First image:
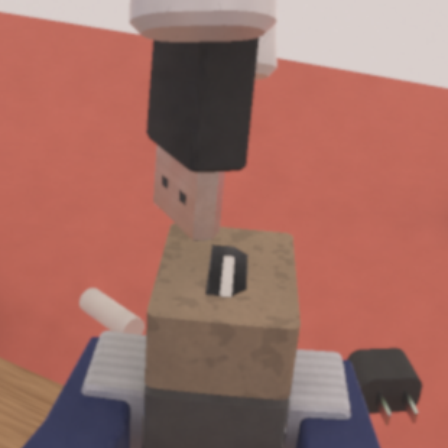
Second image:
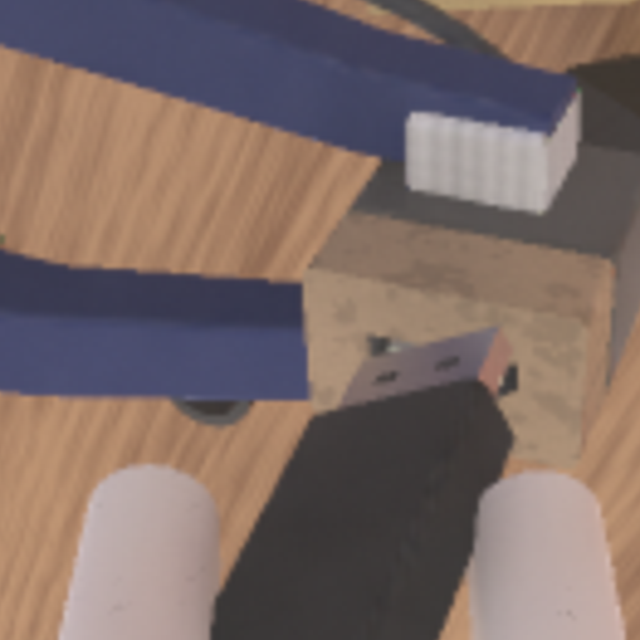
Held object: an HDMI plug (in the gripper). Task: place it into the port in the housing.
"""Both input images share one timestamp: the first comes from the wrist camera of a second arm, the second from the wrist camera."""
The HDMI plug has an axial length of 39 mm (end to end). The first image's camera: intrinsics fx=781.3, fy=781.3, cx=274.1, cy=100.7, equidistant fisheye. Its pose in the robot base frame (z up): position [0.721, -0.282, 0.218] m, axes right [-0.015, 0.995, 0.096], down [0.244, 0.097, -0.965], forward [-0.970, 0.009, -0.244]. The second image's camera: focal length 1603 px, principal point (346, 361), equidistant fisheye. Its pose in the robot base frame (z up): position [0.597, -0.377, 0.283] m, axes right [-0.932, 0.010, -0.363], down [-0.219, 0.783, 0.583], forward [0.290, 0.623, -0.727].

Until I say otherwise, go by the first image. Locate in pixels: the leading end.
(187, 220)
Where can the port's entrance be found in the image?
(228, 269)
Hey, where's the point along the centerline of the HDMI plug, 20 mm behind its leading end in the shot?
(200, 65)
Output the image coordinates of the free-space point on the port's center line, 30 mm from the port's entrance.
(250, 37)
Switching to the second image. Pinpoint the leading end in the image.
(441, 361)
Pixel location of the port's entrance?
(441, 370)
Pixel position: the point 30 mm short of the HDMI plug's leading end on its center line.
(331, 604)
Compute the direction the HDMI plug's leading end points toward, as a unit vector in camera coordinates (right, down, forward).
[0.31, -0.60, 0.74]
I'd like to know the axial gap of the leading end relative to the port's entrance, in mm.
6 mm
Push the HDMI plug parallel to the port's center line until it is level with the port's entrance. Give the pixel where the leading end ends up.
(461, 325)
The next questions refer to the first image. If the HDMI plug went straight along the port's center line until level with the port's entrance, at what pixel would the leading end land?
(185, 259)
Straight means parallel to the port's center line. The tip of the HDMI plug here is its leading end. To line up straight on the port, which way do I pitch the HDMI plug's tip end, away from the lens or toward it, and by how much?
Away from the lens, 3°
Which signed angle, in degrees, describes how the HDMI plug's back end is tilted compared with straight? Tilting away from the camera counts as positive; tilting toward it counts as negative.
+3°
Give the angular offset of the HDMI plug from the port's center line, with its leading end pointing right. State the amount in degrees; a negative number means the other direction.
0
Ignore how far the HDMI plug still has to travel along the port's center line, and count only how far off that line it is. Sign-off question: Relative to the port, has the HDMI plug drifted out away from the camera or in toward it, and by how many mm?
Out away from the camera, 2 mm
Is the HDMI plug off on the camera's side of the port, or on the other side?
the other side
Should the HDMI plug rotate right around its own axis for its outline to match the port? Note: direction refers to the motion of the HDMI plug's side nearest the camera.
no
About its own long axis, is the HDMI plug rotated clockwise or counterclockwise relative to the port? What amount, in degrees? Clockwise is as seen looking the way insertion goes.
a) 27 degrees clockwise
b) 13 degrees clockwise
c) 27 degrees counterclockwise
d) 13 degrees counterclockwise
c
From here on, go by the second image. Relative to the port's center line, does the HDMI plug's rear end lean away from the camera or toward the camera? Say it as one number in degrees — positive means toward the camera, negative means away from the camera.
1
